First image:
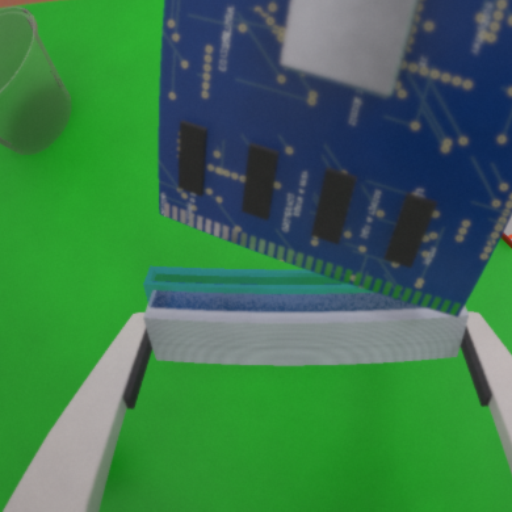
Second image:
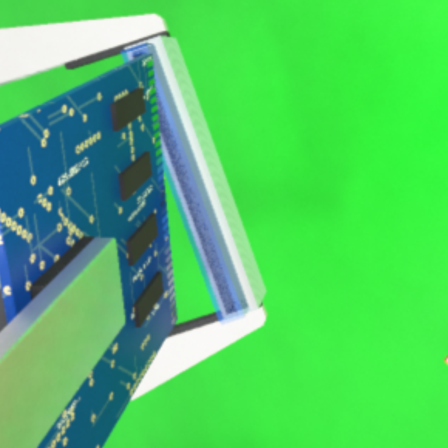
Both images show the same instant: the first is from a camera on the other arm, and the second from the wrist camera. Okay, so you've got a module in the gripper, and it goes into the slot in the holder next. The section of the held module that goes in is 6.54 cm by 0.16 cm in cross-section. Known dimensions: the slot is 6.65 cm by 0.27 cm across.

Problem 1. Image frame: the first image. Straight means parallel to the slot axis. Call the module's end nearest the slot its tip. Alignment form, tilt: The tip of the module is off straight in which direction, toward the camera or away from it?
The tip is off straight by 6° away from the camera.
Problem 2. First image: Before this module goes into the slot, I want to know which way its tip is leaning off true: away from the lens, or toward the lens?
Away from the lens
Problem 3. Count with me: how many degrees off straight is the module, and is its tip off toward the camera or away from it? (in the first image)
6 degrees, away from the camera.
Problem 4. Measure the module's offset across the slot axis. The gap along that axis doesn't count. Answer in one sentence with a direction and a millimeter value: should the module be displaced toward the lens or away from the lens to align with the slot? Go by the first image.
It should be displaced 3.3 mm away from the lens.
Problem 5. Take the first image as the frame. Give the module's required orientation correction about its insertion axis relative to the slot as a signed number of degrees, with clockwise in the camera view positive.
-18°
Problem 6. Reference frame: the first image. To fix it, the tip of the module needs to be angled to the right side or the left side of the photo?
It needs to be angled to the right side.
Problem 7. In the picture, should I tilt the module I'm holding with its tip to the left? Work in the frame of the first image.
No
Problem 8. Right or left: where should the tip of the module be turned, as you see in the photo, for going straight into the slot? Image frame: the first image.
right
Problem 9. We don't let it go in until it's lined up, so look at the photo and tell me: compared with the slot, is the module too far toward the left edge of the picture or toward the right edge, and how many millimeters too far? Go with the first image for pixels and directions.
Toward the left edge, 0.7 mm
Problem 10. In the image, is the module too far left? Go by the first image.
Yes
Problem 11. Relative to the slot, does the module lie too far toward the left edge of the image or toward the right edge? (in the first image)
It lies too far toward the left edge.
